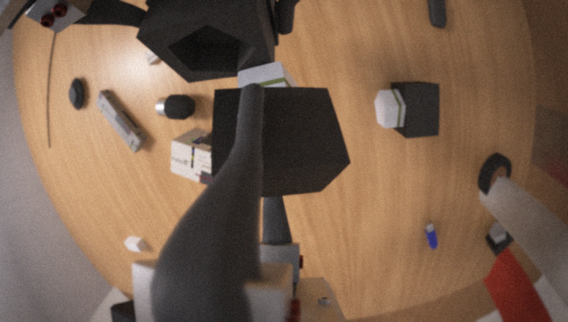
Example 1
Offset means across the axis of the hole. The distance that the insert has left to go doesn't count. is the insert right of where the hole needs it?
yes
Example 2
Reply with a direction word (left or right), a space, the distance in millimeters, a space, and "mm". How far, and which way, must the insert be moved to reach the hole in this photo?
left 22.3 mm
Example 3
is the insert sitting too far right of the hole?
yes
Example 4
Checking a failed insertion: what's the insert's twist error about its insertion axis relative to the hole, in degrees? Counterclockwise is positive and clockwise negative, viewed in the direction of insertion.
-14°
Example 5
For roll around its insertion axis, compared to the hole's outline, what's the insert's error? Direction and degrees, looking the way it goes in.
Clockwise 14°
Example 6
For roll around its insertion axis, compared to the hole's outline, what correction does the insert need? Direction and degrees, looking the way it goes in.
Counterclockwise 14°
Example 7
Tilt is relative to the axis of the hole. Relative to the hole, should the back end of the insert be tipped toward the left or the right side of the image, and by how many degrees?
Toward the left side, 3 degrees
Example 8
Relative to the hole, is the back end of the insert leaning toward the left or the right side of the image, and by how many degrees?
Toward the right side, 3 degrees
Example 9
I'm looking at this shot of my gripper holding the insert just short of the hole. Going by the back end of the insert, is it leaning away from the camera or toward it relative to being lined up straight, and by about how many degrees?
Toward the camera, 20°
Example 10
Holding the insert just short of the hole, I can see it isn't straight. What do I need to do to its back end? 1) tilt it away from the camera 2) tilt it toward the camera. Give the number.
1
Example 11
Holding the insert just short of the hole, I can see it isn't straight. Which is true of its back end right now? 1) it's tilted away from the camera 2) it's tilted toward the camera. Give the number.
2
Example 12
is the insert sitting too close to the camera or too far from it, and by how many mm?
too far from the camera, 13.3 mm
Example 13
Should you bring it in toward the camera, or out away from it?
In toward the camera
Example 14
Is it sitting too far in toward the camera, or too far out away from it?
Too far out away from it
